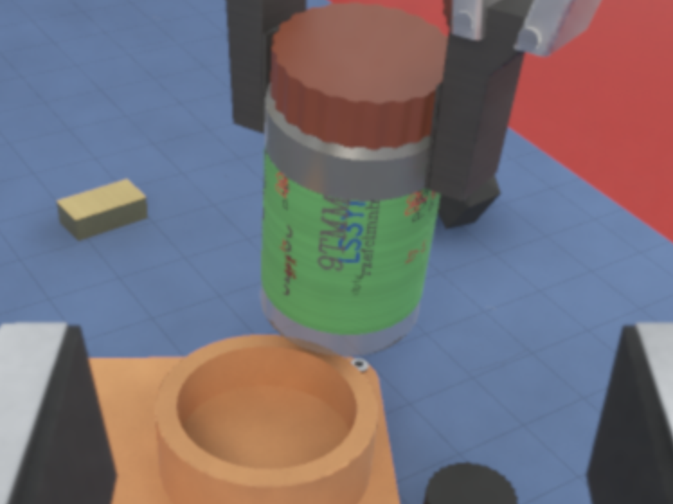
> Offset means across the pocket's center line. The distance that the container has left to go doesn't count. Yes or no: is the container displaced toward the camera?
No
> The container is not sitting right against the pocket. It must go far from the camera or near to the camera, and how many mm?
Near to the camera, by 40.5 mm.
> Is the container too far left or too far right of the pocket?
right
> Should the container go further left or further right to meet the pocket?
left
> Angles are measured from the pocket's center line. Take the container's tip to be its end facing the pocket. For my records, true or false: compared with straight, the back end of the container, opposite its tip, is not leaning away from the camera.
True
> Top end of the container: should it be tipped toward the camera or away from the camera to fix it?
away
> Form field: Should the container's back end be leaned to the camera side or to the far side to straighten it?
The back end should be leaned 5° to the far side.
